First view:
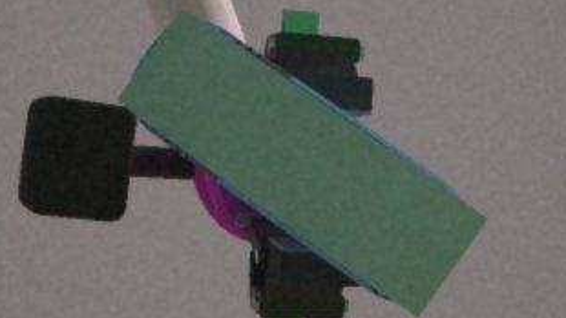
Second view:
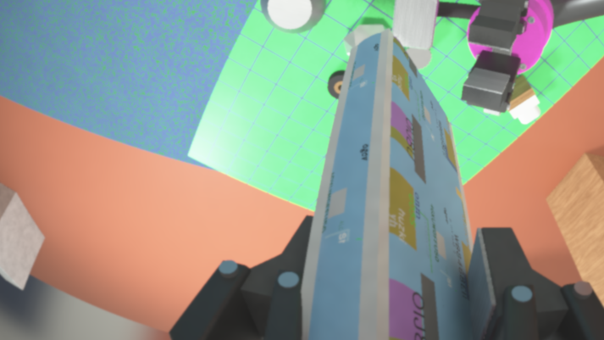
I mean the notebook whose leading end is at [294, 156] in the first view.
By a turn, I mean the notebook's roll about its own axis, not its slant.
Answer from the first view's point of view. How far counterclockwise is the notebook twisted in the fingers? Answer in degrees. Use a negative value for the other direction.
-32

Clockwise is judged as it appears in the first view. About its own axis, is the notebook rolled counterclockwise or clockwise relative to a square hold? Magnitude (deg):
Clockwise, 32°
